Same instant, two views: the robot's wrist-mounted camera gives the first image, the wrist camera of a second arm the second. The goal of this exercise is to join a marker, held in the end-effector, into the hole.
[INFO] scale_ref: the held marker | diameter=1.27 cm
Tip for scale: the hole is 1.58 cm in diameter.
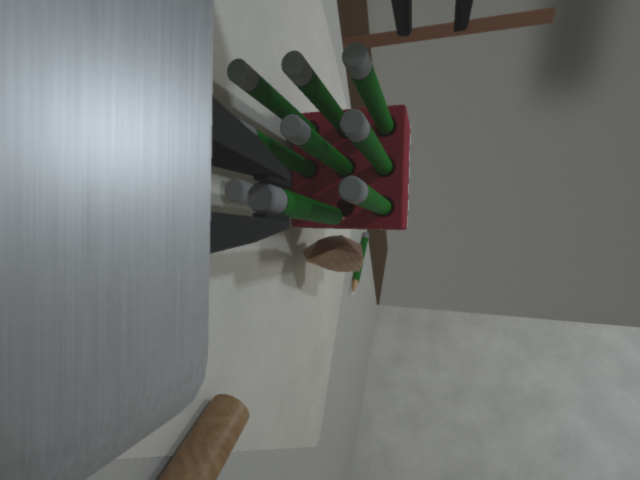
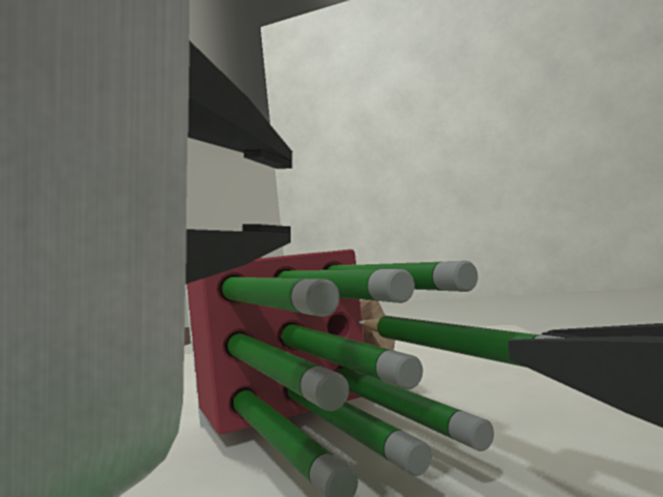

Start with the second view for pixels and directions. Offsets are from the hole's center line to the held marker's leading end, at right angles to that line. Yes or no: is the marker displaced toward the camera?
No

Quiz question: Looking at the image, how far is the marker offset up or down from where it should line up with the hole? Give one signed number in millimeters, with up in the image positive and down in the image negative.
+5.0 mm
